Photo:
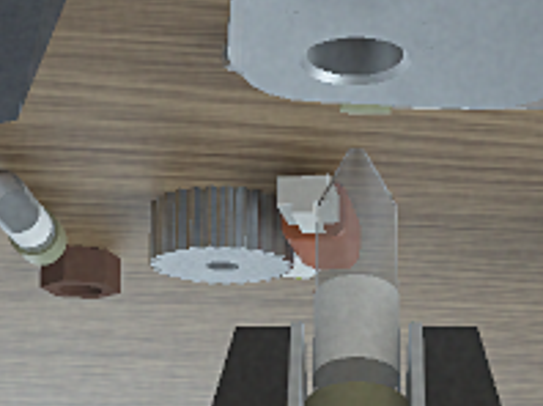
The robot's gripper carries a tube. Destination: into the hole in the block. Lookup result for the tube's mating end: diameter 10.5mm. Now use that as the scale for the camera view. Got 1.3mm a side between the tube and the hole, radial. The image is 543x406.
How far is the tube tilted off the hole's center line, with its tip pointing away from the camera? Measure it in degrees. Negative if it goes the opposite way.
19.8
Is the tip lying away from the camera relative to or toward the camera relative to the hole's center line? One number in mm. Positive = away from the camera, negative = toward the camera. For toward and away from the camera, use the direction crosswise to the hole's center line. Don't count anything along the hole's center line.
1
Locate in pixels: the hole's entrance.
(355, 62)
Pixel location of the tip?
(356, 153)
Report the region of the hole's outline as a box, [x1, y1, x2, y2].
[306, 40, 403, 82]
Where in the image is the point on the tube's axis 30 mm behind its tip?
(356, 346)
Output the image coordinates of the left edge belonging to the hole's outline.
(306, 62)
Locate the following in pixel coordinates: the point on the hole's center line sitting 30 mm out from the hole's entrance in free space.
(356, 279)
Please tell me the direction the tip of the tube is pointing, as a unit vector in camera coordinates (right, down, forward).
[0.00, -0.87, 0.49]
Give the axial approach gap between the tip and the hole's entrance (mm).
12 mm
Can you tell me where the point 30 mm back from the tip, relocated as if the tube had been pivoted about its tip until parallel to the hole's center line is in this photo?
(357, 375)
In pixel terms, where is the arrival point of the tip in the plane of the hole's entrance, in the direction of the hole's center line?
(355, 66)
